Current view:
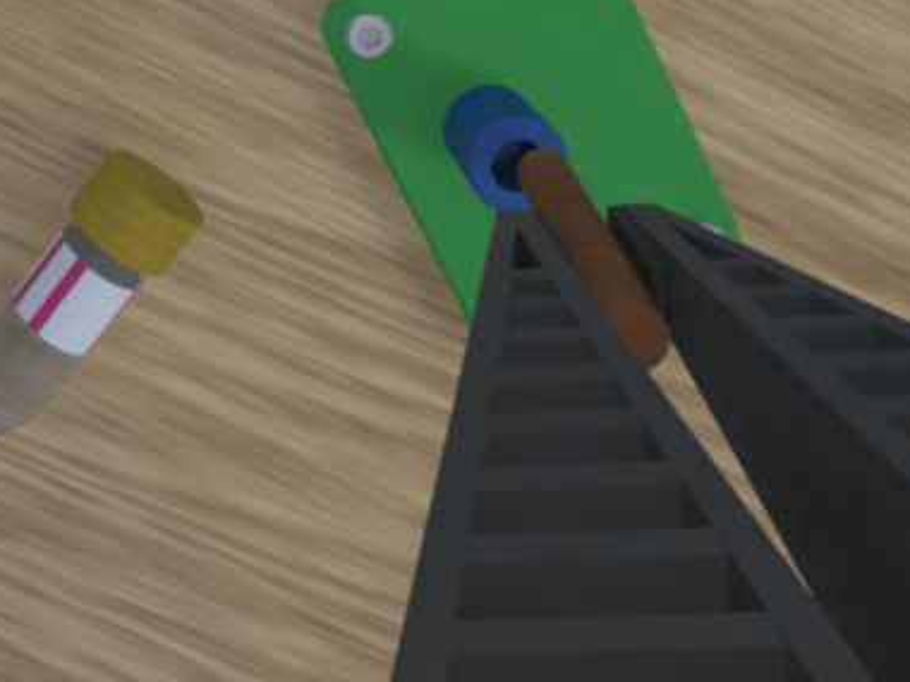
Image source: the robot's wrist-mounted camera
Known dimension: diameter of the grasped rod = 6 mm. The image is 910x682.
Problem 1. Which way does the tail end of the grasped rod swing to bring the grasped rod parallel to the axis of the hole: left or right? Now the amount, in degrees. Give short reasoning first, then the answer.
Tip at (544, 172)
30 mm back along its center line: (595, 269)
If it were straight, that would be at (625, 267)
The difference has a component of 29.9 px left
At about 10.81 px/mm, that's 29.9 / 10.81 = 2.8 mm
Its tail end leans asin(2.8 / 30) = 5° that way, so its tip points right
=> 5° right

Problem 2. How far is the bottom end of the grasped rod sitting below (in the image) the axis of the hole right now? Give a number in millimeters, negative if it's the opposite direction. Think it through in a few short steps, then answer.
Tip at (544, 172), hole at (518, 166)
Gap along the axis ≈ 3.1 mm
Pushed straight in, it lands at (537, 164)
Its miss has a component of 1.6 px toward the top of the picture
Scale that way ≈ 8.15 px/mm
Offset = 1.6 / 8.15 = 0.2 mm
=> -0.2
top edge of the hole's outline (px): (520, 139)
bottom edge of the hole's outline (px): (517, 192)
